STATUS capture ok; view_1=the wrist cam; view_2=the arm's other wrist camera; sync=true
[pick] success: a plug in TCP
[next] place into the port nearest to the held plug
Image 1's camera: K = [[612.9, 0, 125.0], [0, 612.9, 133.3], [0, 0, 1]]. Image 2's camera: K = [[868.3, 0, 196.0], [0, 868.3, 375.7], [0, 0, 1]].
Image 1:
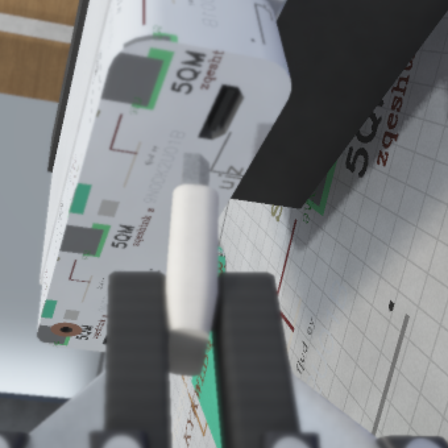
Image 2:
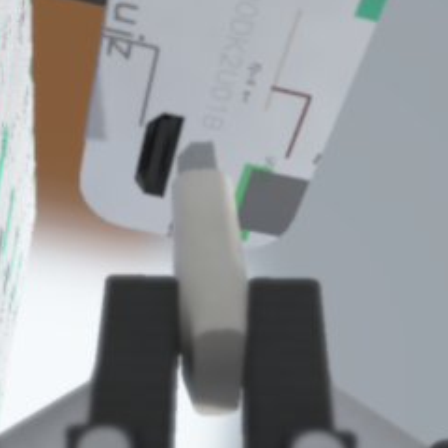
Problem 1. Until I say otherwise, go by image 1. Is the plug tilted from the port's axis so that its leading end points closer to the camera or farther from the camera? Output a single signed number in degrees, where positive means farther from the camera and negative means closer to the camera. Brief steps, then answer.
If it were straight, the plug would be seen about 52° from end-on
It's seen about 50° from end-on
Its rear end leans 52 - 50 = 2° closer to the camera, so its leading end points farther from the camera
Final answer: 2
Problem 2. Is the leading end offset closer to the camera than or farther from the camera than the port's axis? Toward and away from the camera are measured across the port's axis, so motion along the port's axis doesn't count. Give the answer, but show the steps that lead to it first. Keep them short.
Image 1: leading end at (194, 179), port at (221, 114)
Image 2: leading end at (194, 185), port at (157, 155)
Let g be the gap along the axis, d the offset away from image 1's camera, and s the offset to the right in image 1
s ≈ -6.2 mm
In image 1 it looks 10.8 mm out along the axis: 0.72 g + 0.69 d + 0.03 s = 10.8
In image 2 it looks 3.3 mm out along the axis: 0.59 g - 0.78 d + 0.21 s = 3.3
Solving: g = 12.1 mm, d = 3.3 mm
Final answer: farther
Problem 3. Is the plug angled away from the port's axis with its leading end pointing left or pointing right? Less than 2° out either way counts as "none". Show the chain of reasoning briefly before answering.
Leading end at (194, 179)
30 mm back along its center line: (187, 338)
If it were straight, that would be at (207, 341)
The difference has a component of 20.1 px left
At about 6.95 px/mm, that's 20.1 / 6.95 = 2.9 mm
Its rear end leans asin(2.9 / 30) = 6° that way, so its leading end points right
Final answer: right
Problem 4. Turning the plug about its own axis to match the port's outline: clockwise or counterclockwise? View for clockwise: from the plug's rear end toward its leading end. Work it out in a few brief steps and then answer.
Across its leading end, its midline runs from (181, 178) to (207, 180)
Matched to the port, that would run from (182, 176) to (206, 181)
So it's rolled about 13° counterclockwise
Final answer: clockwise
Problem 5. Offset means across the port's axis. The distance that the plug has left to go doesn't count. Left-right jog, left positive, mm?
-6.2 mm
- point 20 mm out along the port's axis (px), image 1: (233, 201)
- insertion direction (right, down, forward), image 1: [0.01, -0.73, 0.68]
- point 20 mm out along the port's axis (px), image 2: (149, 248)
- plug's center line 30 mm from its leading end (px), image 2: (216, 359)
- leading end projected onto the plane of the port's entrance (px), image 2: (196, 131)
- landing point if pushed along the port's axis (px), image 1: (190, 129)
